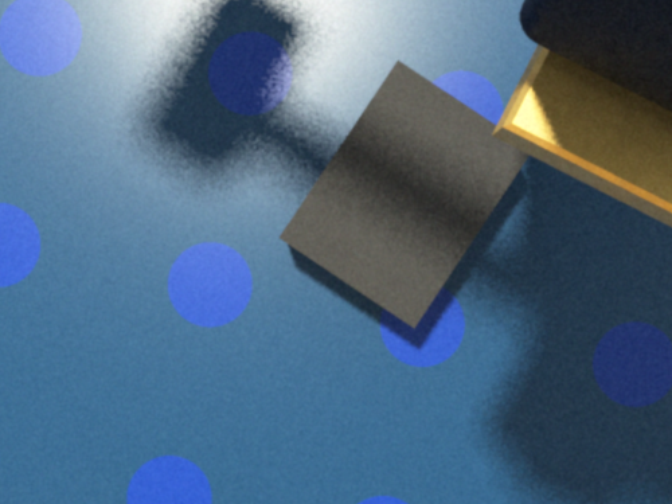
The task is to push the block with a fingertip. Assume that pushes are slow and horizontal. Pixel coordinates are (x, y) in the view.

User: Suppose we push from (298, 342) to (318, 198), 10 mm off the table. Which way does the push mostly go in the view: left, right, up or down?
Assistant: up

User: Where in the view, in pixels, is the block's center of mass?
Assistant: (403, 196)

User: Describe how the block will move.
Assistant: It slides, and turns clockwise by about 25° (seen from above).
